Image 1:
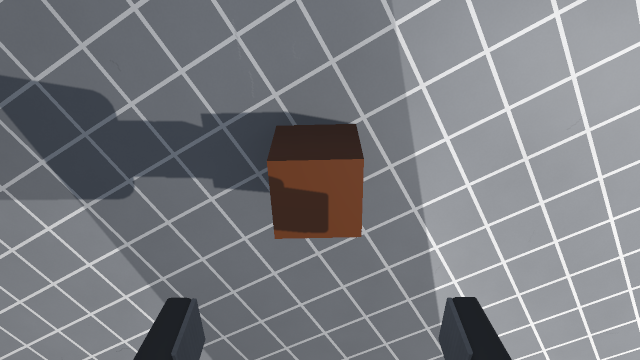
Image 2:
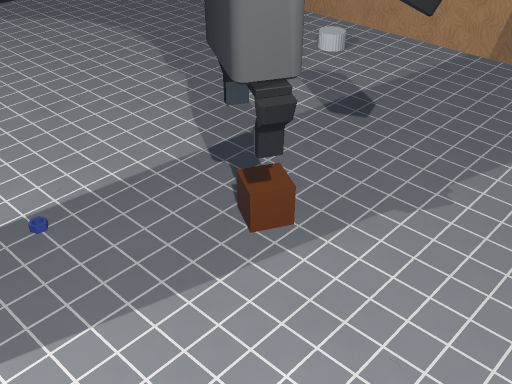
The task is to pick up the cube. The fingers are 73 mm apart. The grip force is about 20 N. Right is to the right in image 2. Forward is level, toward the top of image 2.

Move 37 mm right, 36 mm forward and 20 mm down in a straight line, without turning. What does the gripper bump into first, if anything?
Nothing
